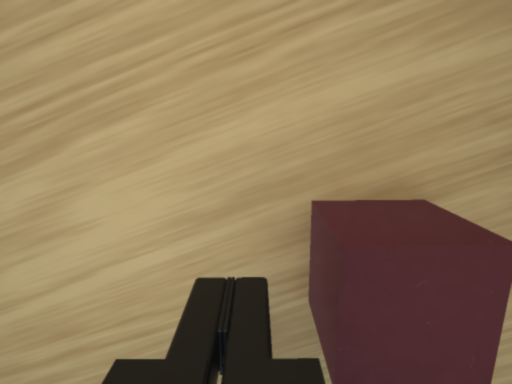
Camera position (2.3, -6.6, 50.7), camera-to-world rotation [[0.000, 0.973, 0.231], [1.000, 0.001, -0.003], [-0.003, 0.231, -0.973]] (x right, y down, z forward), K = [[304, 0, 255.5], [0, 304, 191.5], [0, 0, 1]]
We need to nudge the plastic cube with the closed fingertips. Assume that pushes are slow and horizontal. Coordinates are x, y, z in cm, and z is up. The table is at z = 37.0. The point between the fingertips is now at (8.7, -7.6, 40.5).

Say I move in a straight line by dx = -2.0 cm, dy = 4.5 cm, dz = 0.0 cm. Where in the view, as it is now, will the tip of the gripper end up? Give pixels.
(354, 246)

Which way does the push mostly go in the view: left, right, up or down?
right

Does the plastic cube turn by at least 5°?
Yes
